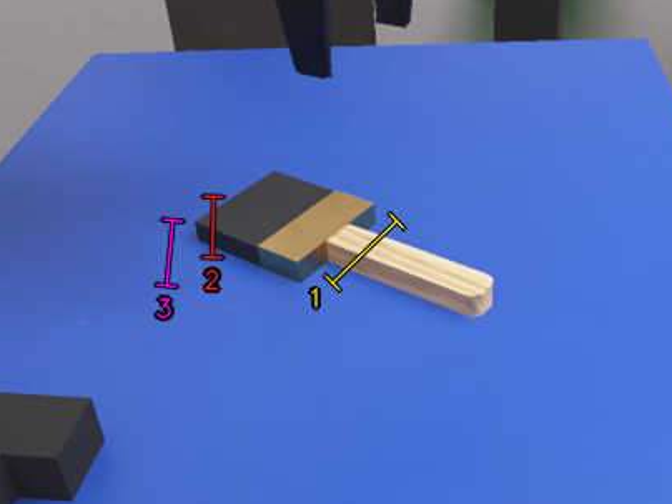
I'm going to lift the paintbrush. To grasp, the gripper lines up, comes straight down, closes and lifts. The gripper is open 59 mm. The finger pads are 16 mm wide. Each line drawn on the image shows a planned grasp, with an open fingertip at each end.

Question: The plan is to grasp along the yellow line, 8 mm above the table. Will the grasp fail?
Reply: No
